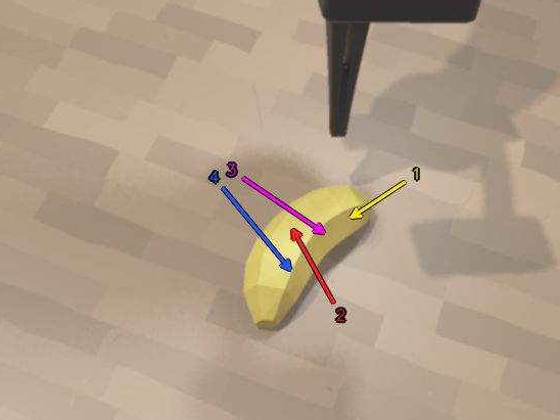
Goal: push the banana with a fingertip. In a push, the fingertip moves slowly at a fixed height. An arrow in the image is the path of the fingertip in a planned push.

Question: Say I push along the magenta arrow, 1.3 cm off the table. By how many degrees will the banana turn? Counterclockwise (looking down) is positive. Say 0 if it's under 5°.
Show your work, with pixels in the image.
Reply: The push goes from (243, 178) to (323, 232).
In the image, it goes mostly right.
The center of mass is at (302, 242).
The push's line passes above the center of mass.
Pushing right, above the center of mass, turns it clockwise.
Answer: -31
